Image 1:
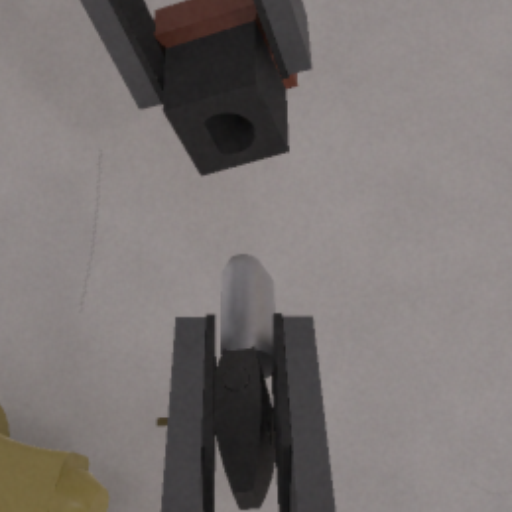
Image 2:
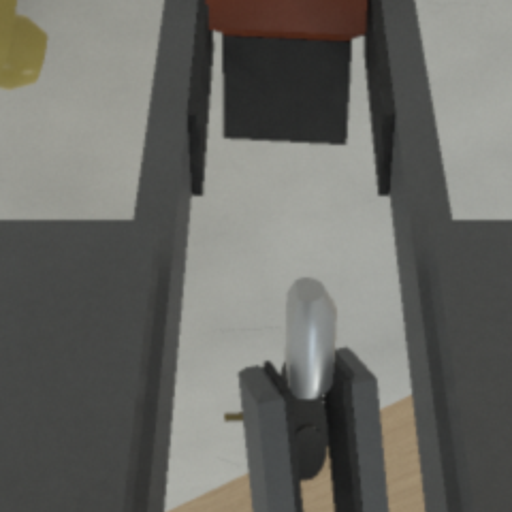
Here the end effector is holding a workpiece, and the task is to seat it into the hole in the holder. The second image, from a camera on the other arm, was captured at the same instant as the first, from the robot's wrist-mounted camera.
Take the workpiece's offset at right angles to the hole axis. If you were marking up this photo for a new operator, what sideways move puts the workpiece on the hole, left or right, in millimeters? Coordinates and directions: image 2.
Left, 2.8 mm
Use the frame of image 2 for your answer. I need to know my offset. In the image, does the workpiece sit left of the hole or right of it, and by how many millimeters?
Right of it, 2.8 mm
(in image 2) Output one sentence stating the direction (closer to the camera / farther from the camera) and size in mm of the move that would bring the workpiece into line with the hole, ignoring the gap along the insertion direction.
Move it 1.5 mm farther from the camera.
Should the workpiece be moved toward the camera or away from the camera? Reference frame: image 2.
away from the camera
